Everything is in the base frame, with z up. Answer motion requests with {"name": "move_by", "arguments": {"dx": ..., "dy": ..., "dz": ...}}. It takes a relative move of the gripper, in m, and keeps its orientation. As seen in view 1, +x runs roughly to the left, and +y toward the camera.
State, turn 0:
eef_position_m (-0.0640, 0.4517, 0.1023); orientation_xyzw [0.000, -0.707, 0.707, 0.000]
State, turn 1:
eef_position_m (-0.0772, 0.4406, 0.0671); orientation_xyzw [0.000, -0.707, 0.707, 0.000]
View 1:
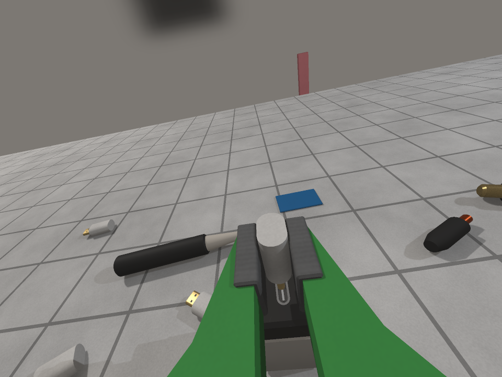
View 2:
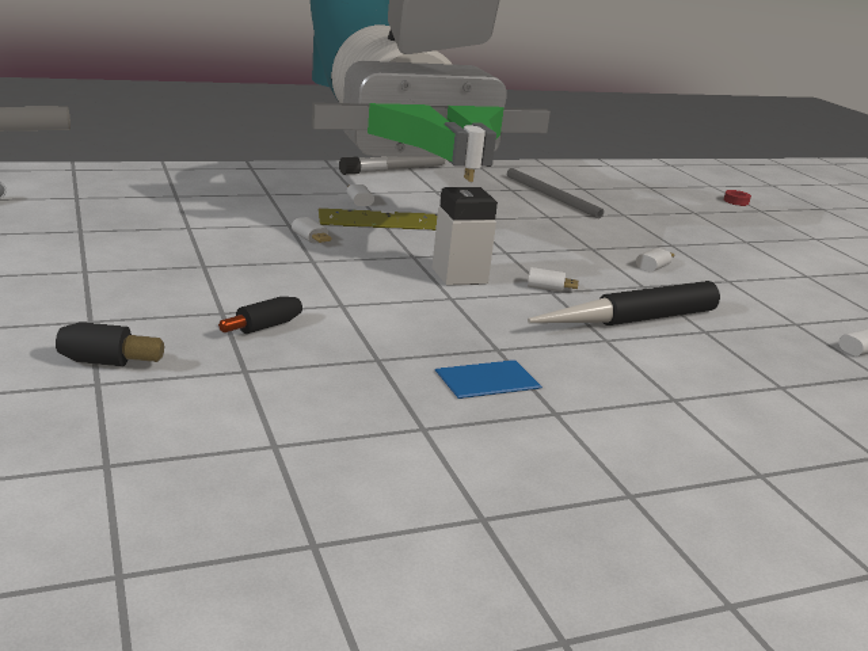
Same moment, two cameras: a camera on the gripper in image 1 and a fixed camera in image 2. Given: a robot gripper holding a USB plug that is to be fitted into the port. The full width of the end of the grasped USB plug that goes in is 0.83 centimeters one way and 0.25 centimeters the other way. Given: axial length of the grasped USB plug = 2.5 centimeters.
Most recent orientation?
[0.000, -0.707, 0.707, 0.000]
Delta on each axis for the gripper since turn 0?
(-0.0132, -0.0111, -0.0352)
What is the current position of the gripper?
(-0.0772, 0.4406, 0.0671)
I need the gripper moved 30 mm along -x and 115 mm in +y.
{"name": "move_by", "arguments": {"dx": -0.0300, "dy": 0.1150, "dz": 0.0000}}
